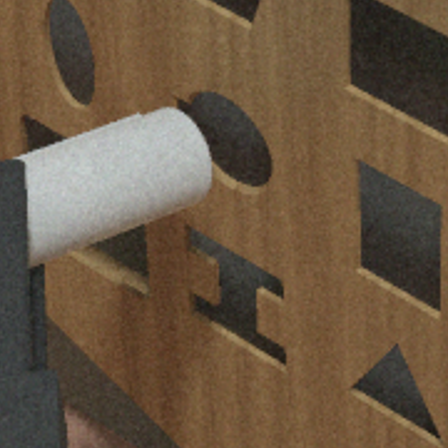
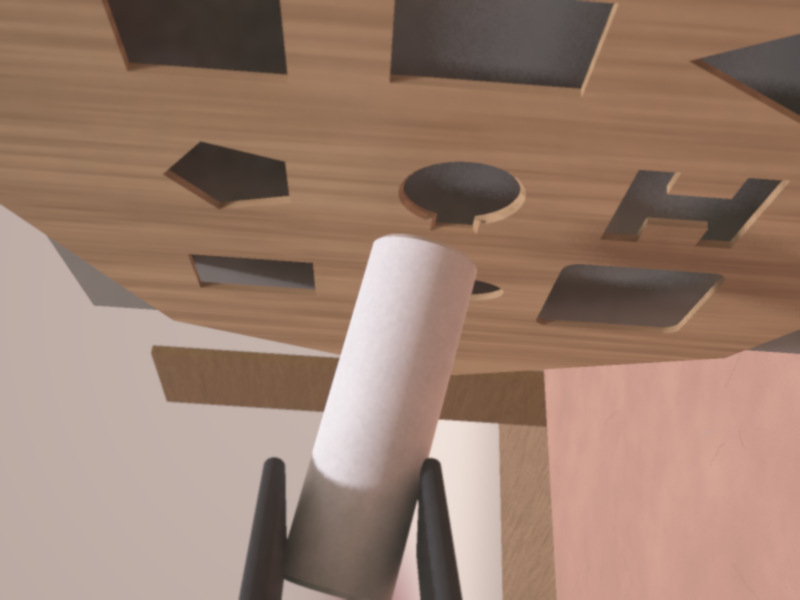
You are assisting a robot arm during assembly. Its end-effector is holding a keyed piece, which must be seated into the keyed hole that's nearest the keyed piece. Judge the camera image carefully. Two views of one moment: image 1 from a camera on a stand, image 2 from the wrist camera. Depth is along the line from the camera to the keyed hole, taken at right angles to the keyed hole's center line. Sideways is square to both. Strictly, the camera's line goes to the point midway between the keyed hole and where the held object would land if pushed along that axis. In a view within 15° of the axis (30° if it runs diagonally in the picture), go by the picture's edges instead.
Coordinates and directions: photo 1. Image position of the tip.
[183, 154]
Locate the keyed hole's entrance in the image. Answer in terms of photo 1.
[227, 142]
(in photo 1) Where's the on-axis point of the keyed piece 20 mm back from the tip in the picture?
[95, 187]
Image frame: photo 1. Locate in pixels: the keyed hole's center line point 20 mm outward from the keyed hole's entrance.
[152, 200]
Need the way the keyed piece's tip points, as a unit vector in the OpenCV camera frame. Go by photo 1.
[0.77, -0.31, 0.56]
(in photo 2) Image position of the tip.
[426, 253]
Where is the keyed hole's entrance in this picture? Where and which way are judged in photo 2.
[461, 195]
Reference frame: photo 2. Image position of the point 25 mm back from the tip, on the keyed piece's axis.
[387, 395]
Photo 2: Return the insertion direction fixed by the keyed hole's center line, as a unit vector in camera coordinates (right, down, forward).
[0.05, -0.92, 0.40]
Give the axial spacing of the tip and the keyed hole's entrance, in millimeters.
12 mm
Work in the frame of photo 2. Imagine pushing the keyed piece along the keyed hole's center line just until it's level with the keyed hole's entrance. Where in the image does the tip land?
[429, 192]
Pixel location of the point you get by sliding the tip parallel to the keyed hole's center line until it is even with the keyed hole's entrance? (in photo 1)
[227, 120]
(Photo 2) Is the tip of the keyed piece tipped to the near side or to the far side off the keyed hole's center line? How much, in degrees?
near side, 8°
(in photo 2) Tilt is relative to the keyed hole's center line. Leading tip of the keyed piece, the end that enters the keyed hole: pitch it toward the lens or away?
Away
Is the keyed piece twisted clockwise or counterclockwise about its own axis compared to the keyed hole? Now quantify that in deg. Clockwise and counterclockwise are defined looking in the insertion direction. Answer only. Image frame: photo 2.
0°
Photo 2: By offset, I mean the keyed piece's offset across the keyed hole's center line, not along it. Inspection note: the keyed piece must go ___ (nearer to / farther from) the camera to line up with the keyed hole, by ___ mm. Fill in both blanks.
Farther from, 1 mm
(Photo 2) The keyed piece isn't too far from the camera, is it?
No, it isn't.
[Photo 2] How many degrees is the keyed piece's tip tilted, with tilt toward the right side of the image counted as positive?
12°
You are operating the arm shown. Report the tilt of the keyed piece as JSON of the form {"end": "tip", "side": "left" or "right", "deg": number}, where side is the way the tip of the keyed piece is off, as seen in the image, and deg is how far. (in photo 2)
{"end": "tip", "side": "right", "deg": 12}
